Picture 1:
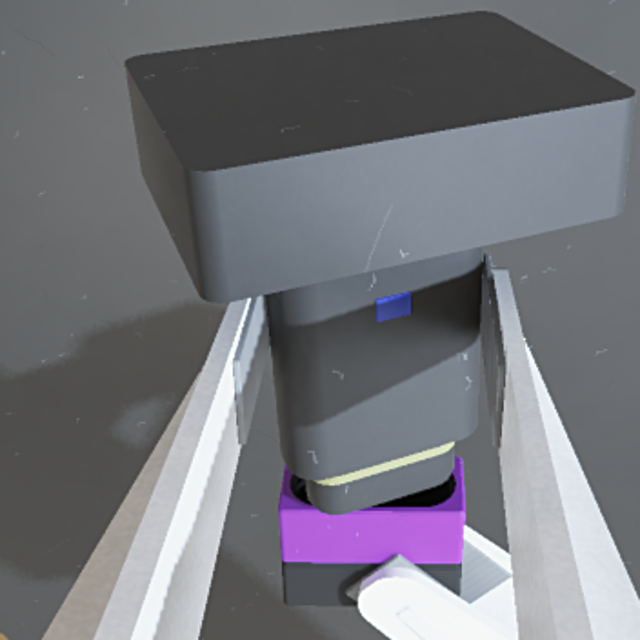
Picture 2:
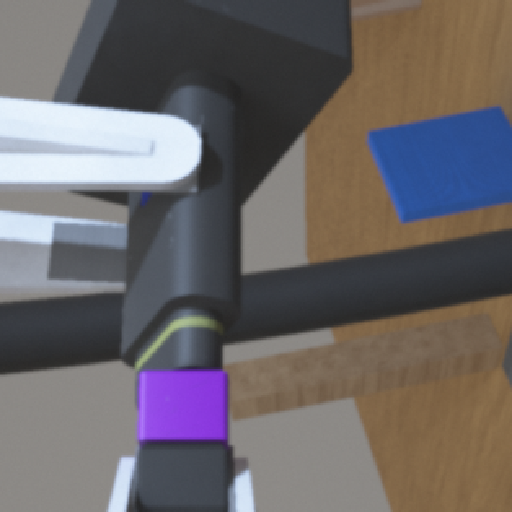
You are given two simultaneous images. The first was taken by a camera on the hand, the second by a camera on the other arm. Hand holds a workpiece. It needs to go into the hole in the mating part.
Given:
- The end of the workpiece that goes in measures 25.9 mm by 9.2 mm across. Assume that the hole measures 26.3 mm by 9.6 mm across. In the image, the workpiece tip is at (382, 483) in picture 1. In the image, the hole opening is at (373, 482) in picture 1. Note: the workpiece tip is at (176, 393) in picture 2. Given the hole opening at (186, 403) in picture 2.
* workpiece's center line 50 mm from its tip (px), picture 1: (374, 218)
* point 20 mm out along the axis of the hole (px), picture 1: (373, 388)
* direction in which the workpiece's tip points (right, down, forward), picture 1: [0.00, 0.87, 0.49]
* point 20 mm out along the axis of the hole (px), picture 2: (187, 300)
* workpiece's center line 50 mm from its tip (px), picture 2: (183, 151)
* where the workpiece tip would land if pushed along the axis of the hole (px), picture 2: (176, 400)
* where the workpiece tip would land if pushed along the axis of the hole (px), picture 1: (382, 489)
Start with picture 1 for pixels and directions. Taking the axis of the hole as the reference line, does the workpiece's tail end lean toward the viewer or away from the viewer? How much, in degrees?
away, 0.8 degrees
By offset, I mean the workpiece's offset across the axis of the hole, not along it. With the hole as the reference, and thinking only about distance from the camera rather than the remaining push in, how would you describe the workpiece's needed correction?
Further from the camera
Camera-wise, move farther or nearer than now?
Farther
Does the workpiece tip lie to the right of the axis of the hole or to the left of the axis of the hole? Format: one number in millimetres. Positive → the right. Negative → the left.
2
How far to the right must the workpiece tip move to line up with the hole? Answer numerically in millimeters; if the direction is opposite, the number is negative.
-2
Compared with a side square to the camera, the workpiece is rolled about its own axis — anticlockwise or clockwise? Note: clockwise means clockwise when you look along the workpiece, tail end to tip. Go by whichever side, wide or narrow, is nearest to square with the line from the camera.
anticlockwise
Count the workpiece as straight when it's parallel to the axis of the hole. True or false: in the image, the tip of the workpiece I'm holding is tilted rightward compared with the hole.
True
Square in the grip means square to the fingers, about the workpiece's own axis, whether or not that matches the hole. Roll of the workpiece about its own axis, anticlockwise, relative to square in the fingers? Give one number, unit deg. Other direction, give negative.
23.6
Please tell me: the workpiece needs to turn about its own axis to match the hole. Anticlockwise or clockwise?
clockwise
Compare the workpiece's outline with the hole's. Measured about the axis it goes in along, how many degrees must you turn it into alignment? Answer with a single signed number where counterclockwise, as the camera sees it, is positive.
-23.6 degrees
